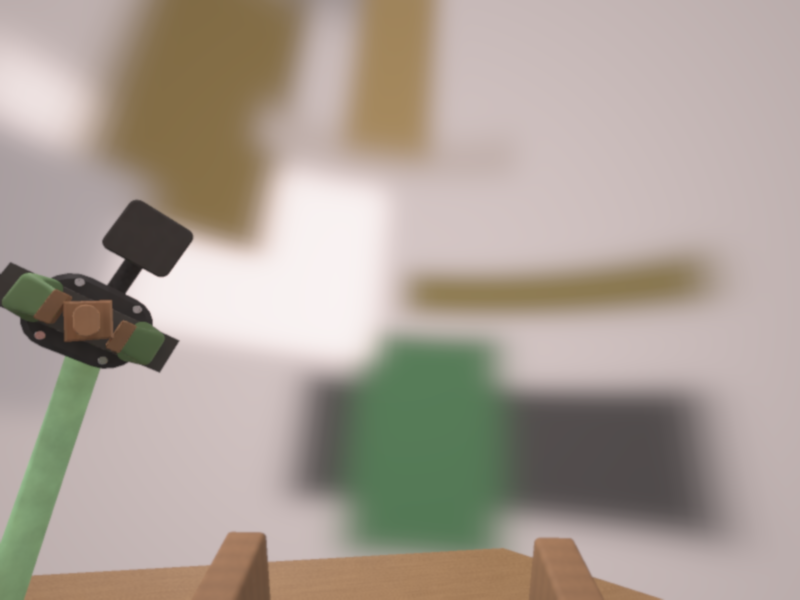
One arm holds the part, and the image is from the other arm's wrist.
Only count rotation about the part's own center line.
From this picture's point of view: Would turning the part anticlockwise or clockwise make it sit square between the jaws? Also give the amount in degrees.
clockwise, 32°
